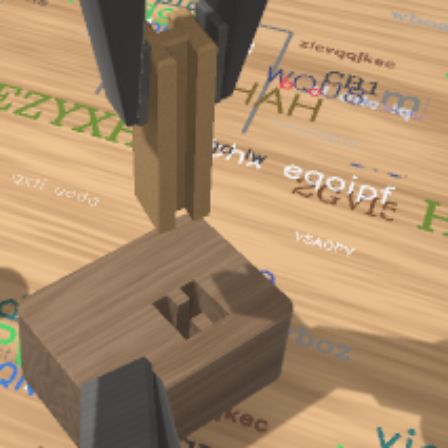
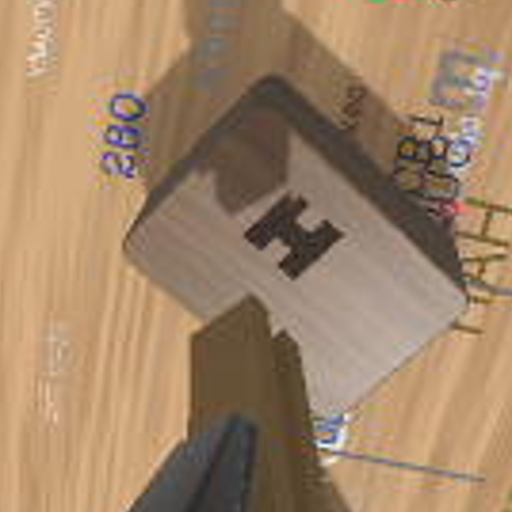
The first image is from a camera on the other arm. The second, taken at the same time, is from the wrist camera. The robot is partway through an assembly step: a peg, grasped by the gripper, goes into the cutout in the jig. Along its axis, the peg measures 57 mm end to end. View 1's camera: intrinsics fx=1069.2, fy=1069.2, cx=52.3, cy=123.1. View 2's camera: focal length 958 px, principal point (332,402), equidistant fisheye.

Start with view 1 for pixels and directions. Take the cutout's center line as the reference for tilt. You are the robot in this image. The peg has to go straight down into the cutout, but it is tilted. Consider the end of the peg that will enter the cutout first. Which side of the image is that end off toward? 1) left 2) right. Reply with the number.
2

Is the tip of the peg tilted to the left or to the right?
The tip is tilted to the right.

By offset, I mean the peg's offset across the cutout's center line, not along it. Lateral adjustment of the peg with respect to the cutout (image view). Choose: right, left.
Right

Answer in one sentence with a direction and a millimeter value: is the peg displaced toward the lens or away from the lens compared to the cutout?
It is displaced 7 mm away from the lens.

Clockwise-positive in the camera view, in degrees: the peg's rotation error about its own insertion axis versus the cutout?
11°

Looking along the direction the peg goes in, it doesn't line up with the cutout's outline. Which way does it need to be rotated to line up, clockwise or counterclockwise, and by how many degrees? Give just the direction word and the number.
counterclockwise 11

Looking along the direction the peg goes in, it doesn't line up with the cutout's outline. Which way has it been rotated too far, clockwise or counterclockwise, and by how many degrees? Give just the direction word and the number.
clockwise 11

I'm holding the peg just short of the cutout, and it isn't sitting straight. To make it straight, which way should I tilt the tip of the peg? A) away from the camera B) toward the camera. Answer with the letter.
B

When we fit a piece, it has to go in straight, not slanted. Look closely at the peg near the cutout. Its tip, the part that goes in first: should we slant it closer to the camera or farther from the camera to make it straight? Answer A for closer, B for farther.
A

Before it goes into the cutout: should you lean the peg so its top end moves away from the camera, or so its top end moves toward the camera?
away
